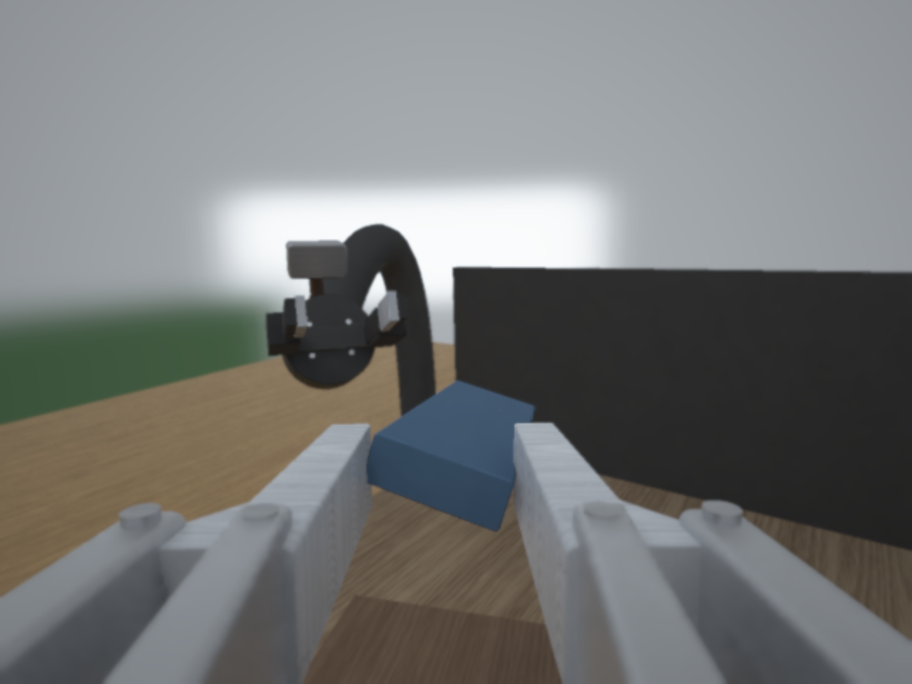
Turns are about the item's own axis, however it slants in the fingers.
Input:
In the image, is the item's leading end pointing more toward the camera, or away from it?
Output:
away
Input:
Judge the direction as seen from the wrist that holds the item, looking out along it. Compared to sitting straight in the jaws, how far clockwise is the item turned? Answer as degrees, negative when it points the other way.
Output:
17
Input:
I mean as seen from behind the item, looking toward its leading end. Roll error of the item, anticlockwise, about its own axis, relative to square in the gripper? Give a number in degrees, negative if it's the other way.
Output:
-17
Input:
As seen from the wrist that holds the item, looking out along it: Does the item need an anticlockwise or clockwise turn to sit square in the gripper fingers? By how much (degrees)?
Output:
anticlockwise, 17°
